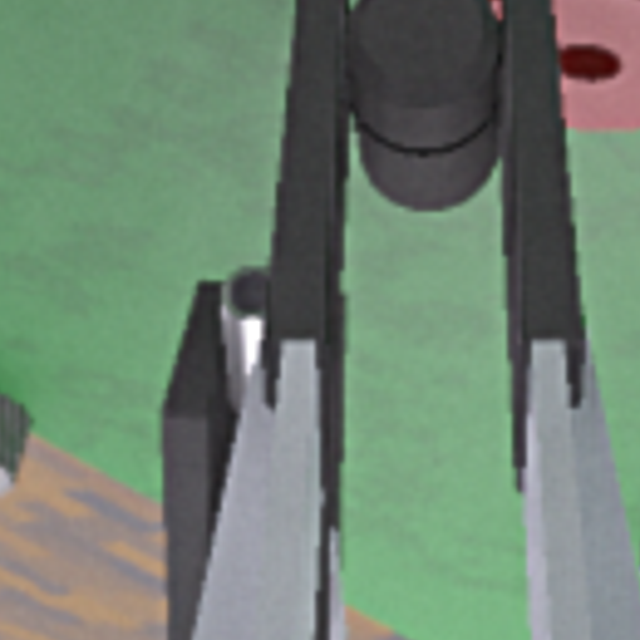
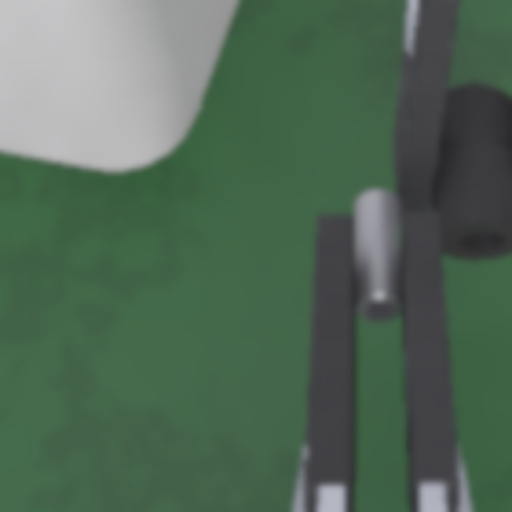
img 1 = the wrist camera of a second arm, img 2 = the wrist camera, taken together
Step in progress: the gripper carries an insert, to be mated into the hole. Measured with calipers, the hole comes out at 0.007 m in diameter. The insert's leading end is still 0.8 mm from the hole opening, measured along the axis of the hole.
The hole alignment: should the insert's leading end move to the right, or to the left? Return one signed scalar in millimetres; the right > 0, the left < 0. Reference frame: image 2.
14.6

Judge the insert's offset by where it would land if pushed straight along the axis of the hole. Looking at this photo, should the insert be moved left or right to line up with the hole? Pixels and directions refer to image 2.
It should be moved right.

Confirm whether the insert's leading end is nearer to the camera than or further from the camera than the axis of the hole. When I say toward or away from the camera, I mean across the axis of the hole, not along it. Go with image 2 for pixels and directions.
nearer

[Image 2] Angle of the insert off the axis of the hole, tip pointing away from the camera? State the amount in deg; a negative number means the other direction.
14

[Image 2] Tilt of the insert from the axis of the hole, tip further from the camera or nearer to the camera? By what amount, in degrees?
14° further
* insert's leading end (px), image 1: (252, 292)
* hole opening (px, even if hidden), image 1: (429, 143)
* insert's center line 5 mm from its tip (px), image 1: (254, 322)
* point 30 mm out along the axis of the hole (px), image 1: (436, 259)
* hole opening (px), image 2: (482, 241)
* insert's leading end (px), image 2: (377, 204)
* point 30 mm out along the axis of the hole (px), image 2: (501, 448)
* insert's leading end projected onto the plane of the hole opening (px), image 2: (377, 199)
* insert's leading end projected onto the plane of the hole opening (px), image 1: (251, 288)

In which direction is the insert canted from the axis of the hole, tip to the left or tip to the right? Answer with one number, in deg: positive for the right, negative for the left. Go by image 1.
5

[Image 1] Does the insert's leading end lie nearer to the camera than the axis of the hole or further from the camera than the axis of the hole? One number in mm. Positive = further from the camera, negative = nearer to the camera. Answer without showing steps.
-11.1

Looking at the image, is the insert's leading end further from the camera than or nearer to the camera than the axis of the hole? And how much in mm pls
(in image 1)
11.1 mm nearer
